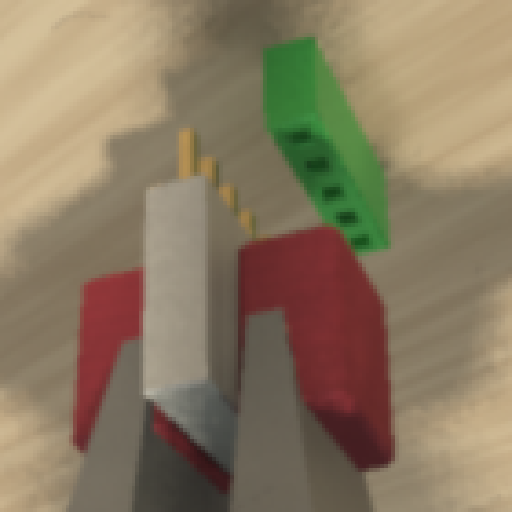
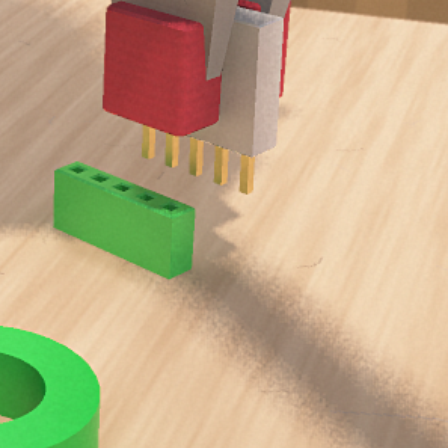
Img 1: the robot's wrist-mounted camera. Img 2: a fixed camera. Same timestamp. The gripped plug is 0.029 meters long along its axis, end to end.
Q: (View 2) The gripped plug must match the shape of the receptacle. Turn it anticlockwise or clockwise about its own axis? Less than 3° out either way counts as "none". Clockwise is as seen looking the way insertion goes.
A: none
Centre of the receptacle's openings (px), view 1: (332, 193)
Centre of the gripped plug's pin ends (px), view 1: (228, 189)
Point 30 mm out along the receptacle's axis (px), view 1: (344, 445)
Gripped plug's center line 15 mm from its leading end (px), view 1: (231, 312)
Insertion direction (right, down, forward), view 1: [0.00, -0.87, 0.50]
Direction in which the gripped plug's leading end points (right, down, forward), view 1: [-0.02, -0.87, 0.49]
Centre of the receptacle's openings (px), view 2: (122, 187)
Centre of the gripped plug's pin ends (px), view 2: (195, 173)
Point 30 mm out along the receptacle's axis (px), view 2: (130, 16)
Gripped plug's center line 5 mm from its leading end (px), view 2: (196, 146)
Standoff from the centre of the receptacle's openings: 2 mm
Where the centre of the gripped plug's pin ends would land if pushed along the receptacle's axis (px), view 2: (194, 186)
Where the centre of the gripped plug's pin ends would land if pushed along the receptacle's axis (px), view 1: (228, 171)
